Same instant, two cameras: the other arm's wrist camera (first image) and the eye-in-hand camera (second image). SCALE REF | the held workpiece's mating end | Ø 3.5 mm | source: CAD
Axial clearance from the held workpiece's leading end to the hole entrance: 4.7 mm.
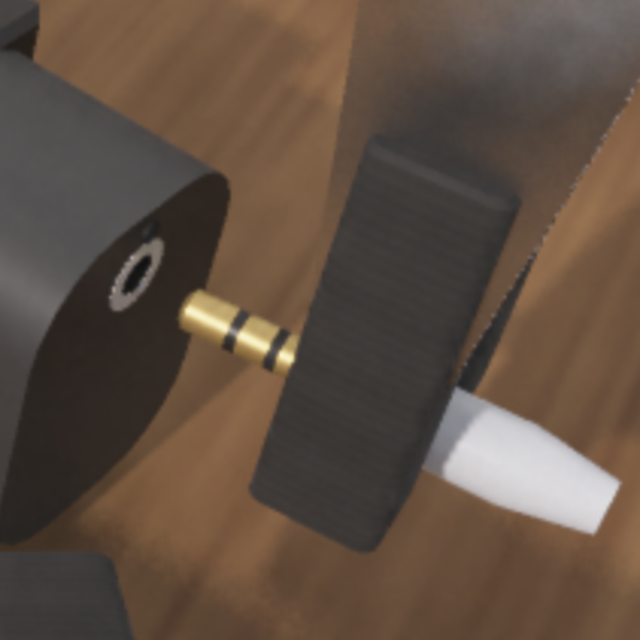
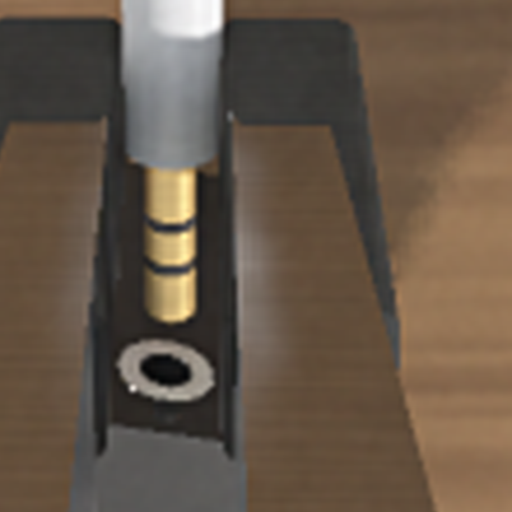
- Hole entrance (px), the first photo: (136, 274)
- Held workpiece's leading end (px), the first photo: (185, 306)
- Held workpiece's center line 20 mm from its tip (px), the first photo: (416, 417)
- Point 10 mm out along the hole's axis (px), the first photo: (237, 339)
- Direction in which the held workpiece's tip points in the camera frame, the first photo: [-0.82, -0.43, 0.37]
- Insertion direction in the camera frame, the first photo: [-0.72, -0.52, 0.46]
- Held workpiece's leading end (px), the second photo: (171, 312)
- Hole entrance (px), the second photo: (165, 370)
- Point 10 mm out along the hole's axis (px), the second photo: (188, 255)
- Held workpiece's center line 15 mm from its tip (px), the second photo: (171, 131)
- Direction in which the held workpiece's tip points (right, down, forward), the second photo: [0.00, 0.93, 0.37]
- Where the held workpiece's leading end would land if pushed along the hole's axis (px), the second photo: (160, 366)
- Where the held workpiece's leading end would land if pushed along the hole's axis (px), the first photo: (138, 276)

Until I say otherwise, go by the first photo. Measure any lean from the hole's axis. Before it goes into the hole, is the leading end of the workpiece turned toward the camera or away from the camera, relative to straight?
toward

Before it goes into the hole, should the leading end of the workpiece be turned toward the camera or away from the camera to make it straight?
away

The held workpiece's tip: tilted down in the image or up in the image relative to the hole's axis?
Down

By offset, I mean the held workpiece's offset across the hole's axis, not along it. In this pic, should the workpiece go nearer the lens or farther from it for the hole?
Nearer

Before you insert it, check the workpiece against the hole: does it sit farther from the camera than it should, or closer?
Farther
